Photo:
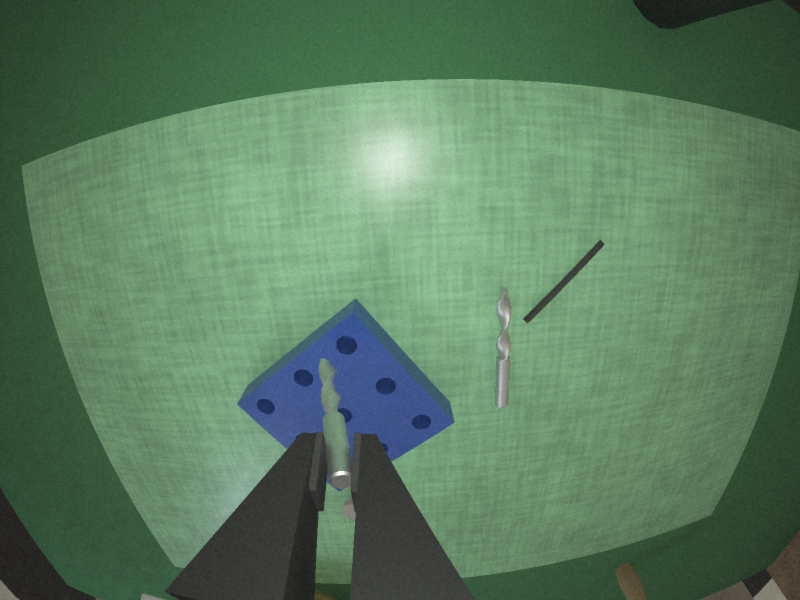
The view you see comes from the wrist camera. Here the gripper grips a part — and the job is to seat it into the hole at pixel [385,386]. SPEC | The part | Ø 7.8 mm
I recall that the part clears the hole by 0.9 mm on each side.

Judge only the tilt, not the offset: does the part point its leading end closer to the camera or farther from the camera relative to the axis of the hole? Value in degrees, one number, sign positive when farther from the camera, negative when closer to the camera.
-1
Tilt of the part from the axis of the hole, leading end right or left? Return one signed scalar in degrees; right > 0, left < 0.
-11
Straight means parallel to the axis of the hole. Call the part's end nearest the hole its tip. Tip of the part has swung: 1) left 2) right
1
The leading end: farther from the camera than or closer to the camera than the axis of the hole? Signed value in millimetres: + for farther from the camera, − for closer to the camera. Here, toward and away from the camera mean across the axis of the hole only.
-16.4
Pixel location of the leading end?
[327, 364]
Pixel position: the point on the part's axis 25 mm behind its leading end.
[331, 398]
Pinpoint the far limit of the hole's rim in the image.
[384, 394]
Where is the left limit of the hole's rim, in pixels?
[376, 385]
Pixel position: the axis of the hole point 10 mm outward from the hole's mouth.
[385, 397]
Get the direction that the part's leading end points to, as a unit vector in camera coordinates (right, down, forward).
[-0.21, -0.38, 0.90]
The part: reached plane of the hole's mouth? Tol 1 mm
No
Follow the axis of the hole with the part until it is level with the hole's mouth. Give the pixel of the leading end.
[331, 348]
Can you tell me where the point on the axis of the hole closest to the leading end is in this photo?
[385, 404]
